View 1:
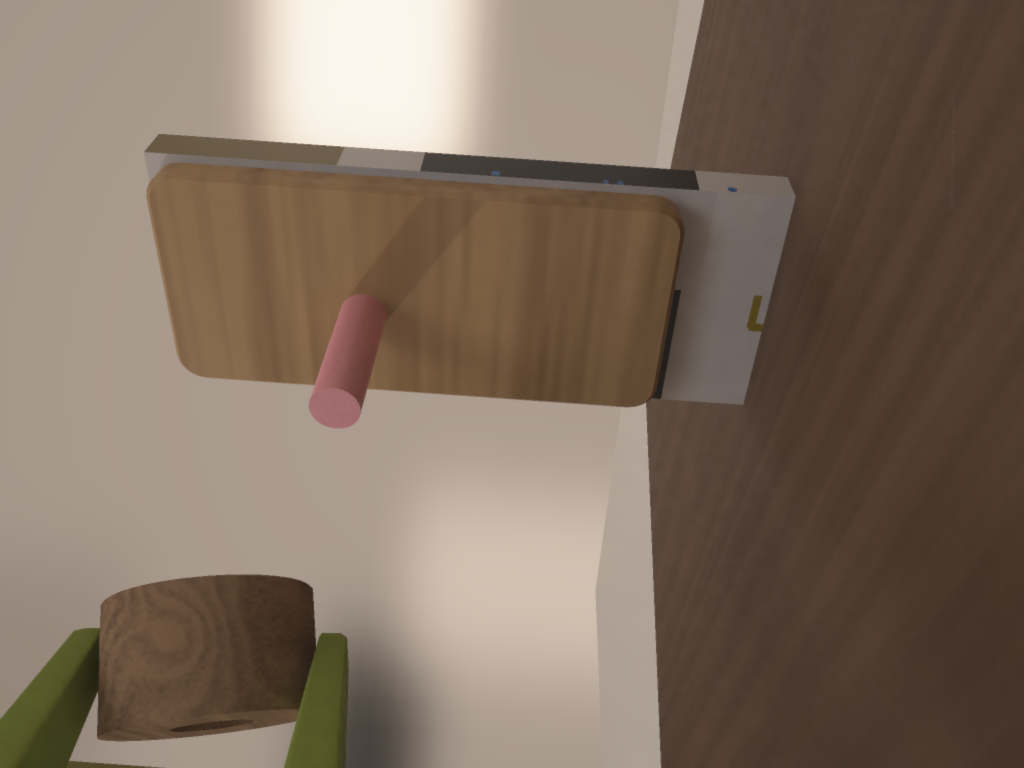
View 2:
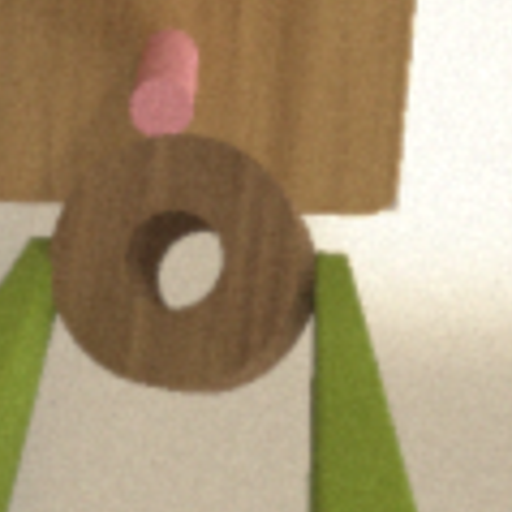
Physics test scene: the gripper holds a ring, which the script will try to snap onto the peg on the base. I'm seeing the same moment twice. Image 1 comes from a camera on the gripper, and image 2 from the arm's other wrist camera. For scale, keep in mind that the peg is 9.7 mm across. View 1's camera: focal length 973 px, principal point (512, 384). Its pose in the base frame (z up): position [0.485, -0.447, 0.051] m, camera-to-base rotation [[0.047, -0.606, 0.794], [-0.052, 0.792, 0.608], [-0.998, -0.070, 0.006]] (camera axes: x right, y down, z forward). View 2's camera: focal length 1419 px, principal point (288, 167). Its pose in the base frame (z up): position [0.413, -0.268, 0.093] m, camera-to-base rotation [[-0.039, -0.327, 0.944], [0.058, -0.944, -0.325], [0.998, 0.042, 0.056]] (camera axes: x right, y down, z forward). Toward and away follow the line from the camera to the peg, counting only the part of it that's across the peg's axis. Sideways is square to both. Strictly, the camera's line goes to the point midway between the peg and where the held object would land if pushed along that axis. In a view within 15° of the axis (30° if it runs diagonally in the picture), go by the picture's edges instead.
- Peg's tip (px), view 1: (334, 408)
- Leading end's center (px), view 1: (210, 598)
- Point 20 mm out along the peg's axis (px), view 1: (312, 482)
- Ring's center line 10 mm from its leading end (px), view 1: (211, 670)
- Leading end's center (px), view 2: (203, 277)
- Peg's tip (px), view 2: (161, 108)
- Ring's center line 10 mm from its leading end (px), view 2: (186, 266)
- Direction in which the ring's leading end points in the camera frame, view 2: [0.14, 0.19, 0.97]
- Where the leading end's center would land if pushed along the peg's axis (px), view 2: (208, 147)
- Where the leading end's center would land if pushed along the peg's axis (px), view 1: (291, 380)

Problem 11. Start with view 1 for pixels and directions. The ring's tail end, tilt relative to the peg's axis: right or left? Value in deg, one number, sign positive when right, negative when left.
20

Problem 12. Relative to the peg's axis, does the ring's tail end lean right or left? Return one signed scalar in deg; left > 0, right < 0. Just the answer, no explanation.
-20

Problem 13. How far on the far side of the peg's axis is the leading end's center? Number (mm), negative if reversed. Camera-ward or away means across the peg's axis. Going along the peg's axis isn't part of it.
-3.3

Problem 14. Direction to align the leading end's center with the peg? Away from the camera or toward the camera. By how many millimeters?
3.3 mm away

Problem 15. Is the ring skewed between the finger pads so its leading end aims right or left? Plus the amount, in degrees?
8° left

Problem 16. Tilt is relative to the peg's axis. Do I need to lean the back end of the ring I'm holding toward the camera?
Yes.

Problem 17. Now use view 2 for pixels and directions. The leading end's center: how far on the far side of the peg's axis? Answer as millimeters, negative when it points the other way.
5.5

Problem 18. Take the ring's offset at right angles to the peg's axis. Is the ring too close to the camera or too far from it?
Too far
